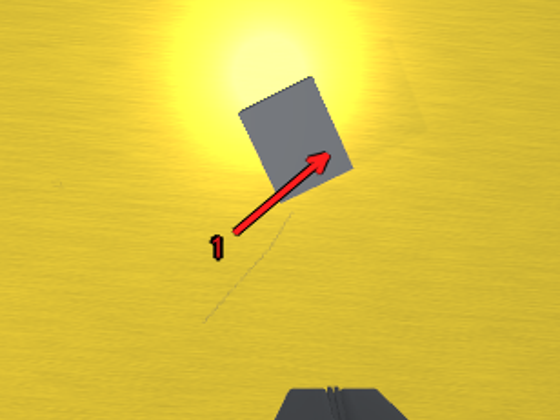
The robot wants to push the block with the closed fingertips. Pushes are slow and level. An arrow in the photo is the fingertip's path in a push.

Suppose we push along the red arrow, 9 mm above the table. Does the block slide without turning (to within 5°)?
No
